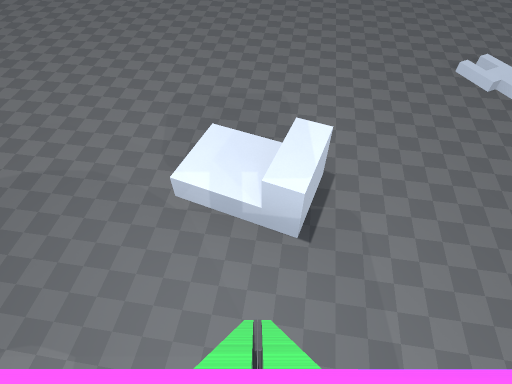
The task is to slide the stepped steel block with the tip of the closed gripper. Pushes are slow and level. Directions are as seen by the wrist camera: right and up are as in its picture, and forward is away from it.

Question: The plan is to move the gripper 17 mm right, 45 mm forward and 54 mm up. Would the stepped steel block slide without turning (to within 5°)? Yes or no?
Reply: No
